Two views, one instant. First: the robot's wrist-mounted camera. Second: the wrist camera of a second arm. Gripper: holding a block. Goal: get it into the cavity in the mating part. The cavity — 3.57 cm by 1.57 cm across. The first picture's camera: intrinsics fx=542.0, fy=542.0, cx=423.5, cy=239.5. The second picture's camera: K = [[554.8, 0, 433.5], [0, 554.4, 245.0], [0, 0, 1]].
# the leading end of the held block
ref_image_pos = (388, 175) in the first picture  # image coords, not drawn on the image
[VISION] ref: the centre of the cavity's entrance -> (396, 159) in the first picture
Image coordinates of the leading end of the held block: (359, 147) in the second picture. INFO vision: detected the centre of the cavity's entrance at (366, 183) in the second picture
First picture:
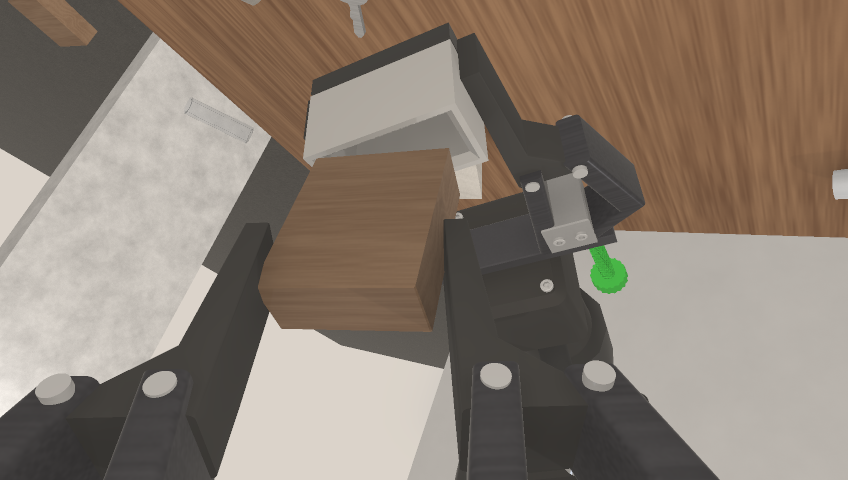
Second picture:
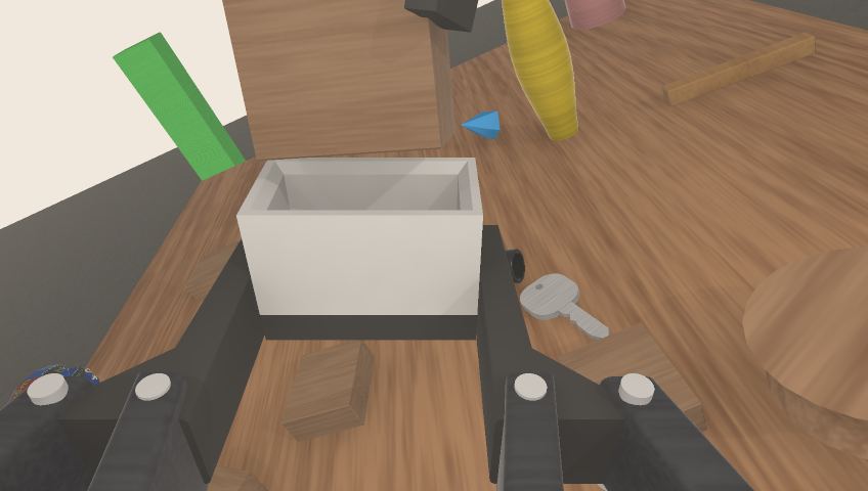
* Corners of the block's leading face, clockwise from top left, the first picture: (317, 157), (449, 147), (460, 193), (336, 200)
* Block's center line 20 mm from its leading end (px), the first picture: (369, 231)
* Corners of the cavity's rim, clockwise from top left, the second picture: (282, 165), (458, 165), (461, 204), (262, 204)
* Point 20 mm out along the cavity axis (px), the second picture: (358, 80)
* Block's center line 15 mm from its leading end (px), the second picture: (346, 64)
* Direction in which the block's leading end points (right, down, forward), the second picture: [0.10, 0.93, 0.34]
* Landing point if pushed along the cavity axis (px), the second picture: (361, 178)
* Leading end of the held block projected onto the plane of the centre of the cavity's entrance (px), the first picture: (388, 156)
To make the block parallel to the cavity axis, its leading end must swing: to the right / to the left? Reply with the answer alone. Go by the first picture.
Left
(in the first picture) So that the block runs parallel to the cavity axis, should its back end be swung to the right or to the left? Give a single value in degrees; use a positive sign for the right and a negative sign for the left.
12.3
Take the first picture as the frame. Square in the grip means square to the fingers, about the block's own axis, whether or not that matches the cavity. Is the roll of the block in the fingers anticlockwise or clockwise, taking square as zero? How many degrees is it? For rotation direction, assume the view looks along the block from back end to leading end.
12.9° anticlockwise
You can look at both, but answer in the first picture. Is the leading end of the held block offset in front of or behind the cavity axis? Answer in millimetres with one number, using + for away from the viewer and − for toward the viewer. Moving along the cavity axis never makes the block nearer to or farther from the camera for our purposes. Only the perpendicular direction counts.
-1.4
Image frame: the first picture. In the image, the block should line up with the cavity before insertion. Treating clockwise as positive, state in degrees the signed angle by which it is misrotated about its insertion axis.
+11.5°
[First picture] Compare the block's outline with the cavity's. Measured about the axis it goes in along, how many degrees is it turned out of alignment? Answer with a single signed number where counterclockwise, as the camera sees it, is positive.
-11.5 degrees
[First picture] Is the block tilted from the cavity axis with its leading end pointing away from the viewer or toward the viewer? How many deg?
10.2° away
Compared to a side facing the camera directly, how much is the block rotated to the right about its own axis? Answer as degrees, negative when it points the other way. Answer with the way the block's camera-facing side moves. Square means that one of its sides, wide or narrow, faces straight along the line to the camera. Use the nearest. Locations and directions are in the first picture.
-30.4
